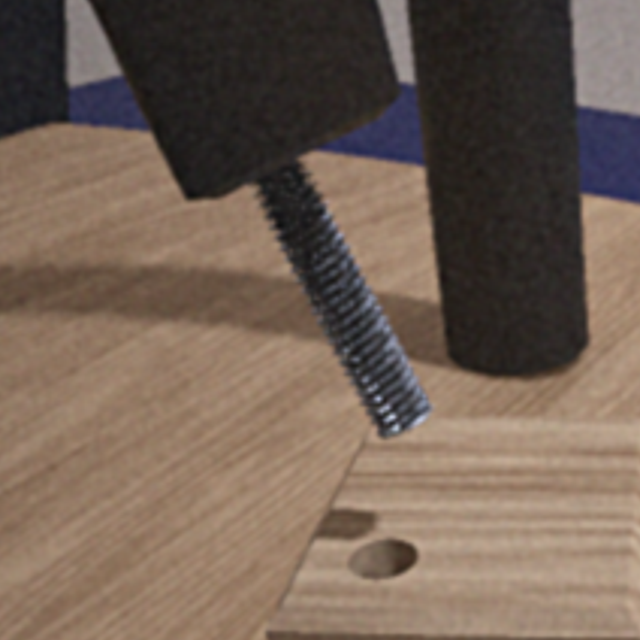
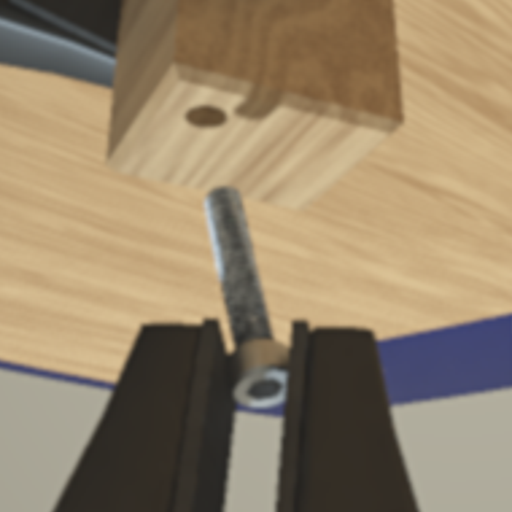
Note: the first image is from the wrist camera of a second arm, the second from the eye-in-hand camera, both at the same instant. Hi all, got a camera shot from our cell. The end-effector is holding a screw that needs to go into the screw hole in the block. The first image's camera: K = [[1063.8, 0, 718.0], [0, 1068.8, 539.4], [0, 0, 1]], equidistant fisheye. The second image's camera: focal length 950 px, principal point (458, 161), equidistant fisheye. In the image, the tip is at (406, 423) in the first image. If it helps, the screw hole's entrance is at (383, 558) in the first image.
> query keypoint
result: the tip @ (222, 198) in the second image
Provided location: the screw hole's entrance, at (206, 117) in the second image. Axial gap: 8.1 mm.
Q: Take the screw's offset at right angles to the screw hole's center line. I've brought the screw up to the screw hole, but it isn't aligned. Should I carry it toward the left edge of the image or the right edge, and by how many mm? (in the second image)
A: The left edge, 1.9 mm
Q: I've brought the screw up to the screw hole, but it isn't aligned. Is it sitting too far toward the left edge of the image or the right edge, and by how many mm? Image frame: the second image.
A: The right edge, 1.9 mm
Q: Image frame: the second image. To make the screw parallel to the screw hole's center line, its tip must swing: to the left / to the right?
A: Right
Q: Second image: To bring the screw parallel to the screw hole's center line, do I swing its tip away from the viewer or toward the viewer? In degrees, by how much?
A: 19.9° toward
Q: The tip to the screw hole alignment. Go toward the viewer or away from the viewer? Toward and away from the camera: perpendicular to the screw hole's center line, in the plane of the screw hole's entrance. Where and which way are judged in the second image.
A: Toward
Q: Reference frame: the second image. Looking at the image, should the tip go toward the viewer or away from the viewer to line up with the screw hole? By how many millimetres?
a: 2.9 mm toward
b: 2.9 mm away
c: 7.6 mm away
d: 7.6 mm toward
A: a
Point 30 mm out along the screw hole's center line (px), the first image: (322, 72)
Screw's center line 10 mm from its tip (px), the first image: (331, 280)
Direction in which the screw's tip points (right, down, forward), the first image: [0.34, 0.79, 0.51]
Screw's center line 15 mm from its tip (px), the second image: (246, 308)
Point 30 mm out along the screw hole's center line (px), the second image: (203, 397)
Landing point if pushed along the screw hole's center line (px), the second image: (223, 131)
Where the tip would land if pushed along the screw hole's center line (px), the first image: (421, 534)
